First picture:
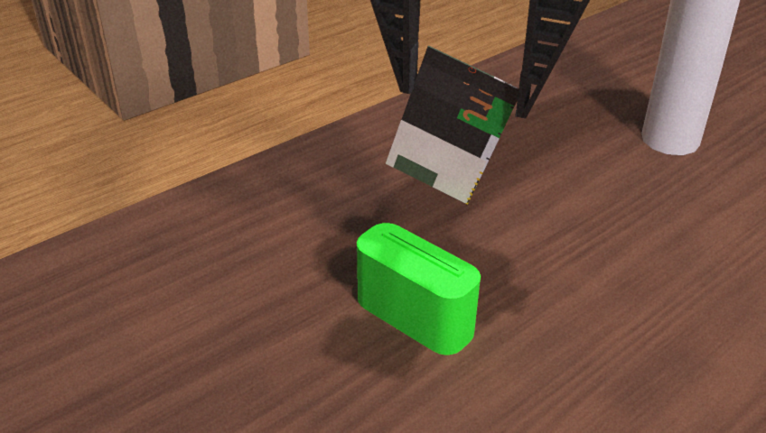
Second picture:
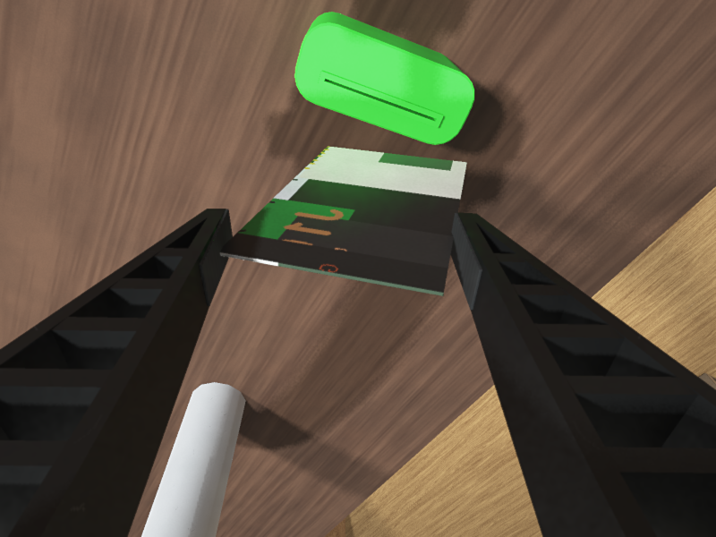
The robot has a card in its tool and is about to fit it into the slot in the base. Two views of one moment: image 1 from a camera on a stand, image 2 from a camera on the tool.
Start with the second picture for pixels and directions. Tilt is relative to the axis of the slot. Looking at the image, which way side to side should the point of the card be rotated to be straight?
Left
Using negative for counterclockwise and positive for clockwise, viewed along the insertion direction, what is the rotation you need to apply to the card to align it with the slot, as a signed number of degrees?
+18°
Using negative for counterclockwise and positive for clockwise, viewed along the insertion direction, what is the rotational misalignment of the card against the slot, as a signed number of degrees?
-18°
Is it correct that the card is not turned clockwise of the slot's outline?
Yes
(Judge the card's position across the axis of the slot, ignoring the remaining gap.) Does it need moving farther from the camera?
No.
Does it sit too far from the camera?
Yes.
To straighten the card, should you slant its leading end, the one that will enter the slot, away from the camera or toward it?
toward
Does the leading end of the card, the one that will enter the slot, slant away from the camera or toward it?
away
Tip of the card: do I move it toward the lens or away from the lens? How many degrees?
Toward the lens, 7°
